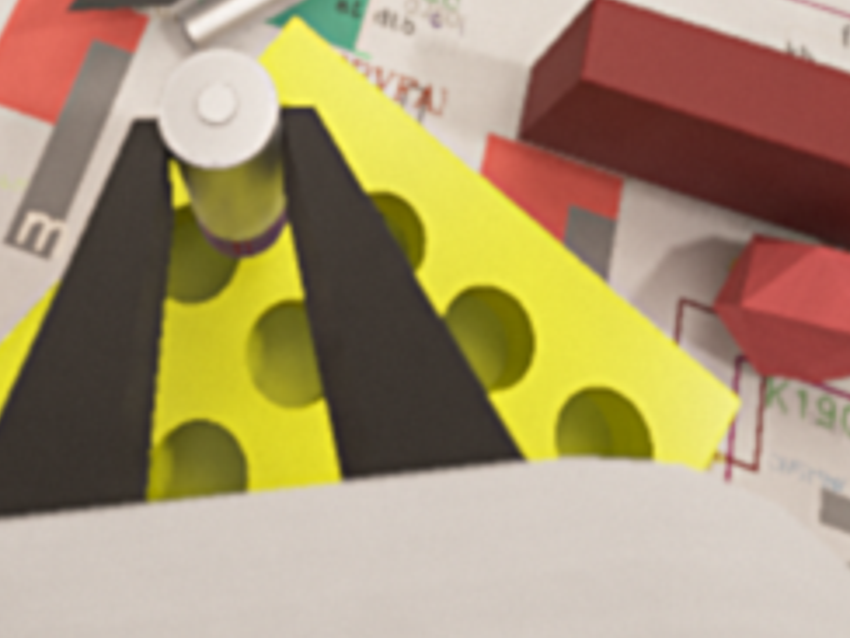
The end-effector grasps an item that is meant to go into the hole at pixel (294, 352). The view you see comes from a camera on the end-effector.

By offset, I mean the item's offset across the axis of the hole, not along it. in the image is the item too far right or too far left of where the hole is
too far left
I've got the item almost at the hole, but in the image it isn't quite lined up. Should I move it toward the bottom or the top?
bottom
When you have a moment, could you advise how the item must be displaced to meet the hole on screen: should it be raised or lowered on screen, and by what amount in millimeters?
Lowered, 25.0 mm
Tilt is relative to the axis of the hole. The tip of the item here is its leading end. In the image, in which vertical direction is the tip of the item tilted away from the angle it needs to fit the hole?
Down
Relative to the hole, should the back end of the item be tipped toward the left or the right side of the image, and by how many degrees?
Toward the right side, 4.0 degrees
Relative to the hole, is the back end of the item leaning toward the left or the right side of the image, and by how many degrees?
Toward the left side, 4.0 degrees
